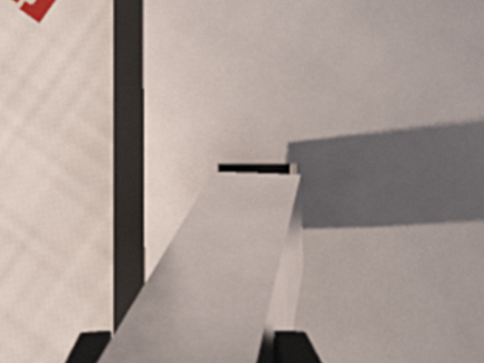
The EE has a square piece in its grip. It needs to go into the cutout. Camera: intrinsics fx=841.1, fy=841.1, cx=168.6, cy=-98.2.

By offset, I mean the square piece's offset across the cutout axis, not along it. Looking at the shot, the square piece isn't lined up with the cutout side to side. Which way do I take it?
Right

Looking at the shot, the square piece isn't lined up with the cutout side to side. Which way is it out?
Left

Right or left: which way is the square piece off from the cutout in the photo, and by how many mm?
Left, 2.1 mm

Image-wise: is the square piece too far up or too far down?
Too far up

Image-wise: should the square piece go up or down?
Down

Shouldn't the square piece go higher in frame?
No

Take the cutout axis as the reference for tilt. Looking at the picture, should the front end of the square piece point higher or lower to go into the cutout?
lower

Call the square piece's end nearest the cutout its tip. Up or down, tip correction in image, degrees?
Down 7°

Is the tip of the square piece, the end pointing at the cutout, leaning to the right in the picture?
Yes

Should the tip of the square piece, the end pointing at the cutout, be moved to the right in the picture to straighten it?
No
